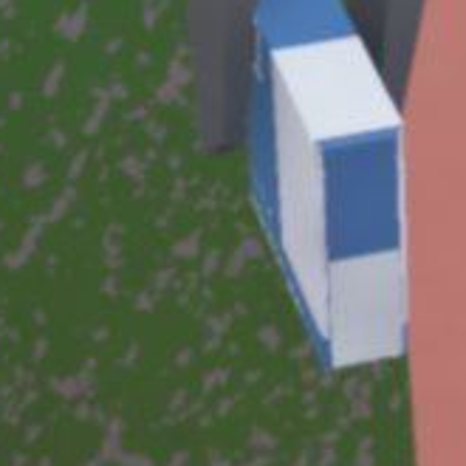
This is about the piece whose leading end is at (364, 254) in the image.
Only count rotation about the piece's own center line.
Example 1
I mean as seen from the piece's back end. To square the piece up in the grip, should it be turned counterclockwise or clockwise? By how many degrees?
Counterclockwise, 22°
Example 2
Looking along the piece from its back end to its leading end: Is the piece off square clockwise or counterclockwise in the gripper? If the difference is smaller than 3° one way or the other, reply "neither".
Clockwise
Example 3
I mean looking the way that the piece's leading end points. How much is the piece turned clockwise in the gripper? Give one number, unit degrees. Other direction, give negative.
22
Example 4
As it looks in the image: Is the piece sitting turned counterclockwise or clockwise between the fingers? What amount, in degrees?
Counterclockwise, 22°
